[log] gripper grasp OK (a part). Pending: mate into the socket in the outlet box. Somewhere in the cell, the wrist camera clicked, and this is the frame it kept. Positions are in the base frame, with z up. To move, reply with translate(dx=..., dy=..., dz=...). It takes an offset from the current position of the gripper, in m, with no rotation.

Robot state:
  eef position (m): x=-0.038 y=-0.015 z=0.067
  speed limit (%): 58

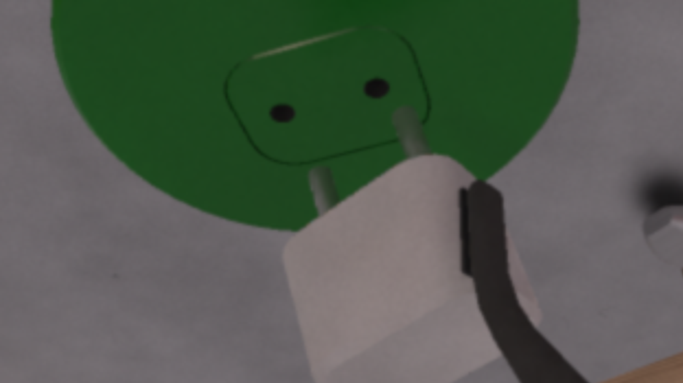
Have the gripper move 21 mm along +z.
translate(dx=0.000, dy=0.000, dz=0.021)
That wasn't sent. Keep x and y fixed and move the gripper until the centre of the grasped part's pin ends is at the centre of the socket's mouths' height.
translate(dx=0.000, dy=0.000, dz=-0.016)
